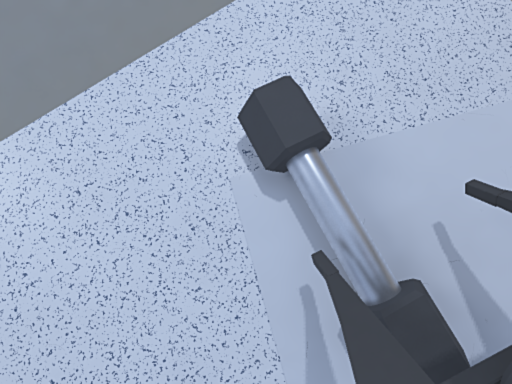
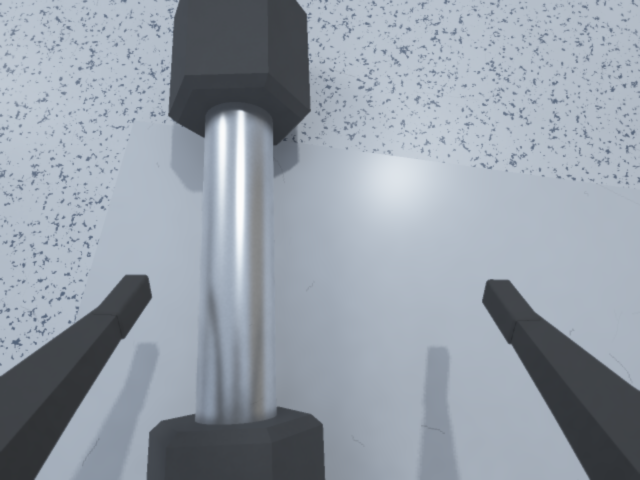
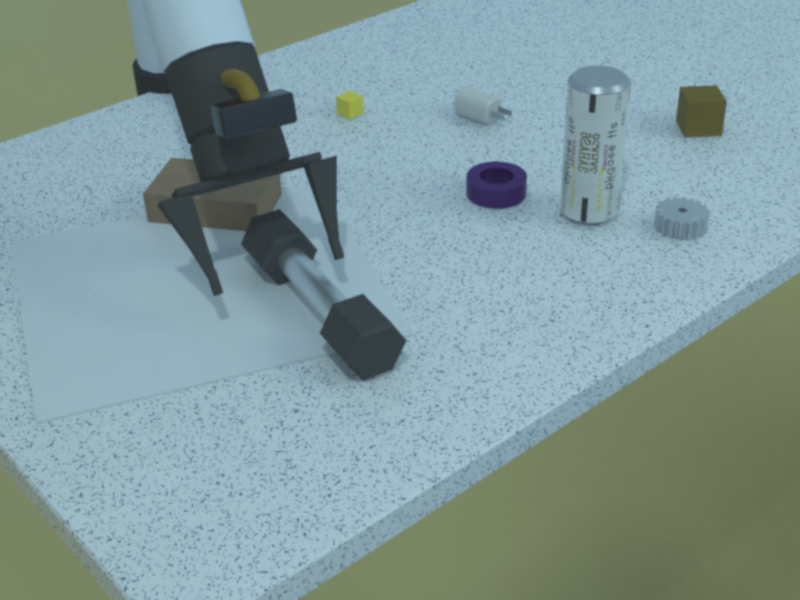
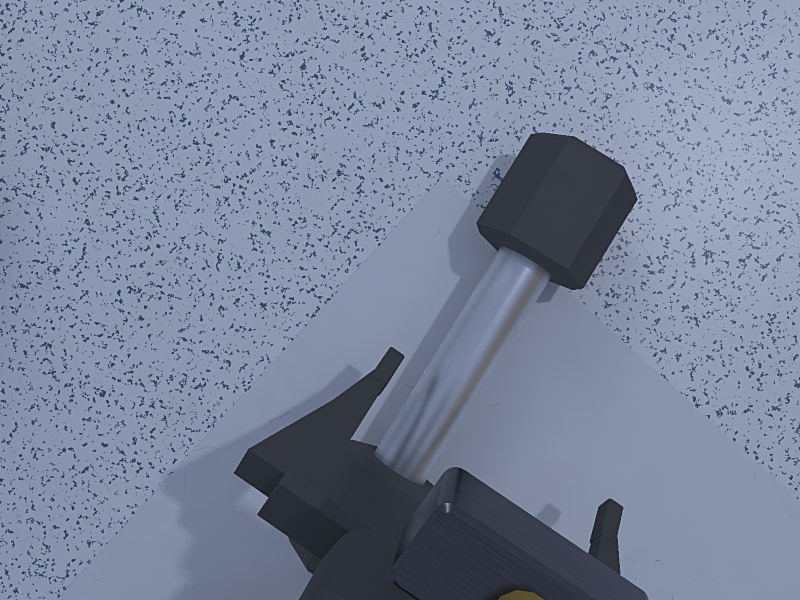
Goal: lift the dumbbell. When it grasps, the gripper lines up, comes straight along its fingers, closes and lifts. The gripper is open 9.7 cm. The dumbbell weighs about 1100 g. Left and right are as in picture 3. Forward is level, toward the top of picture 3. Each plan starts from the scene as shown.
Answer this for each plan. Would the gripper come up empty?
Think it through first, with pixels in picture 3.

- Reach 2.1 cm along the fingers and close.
Open fingertips: [231, 318] and [343, 284]
Their height above the table: 2.0 cm
Way in: clear.
The fingers overlap it by 2.0 cm from their tips.
Width at the pads: 2.3 cm
Once gripped, the pads press on it head-on.
Weight: about 1100 g
Center of mass: [318, 289]
The pads can hold that.
Answer: No

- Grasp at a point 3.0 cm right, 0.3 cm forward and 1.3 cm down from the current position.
Open fingertips: [263, 304] and [374, 270]
Their height above the table: 2.3 cm
Way in: clear.
The fingers overlap it by 1.6 cm from their tips.
Width at the pads: 2.3 cm
Once gripped, the pads press on it head-on.
Weight: about 1100 g
Center of mass: [318, 289]
The pads can hold that.
Answer: No
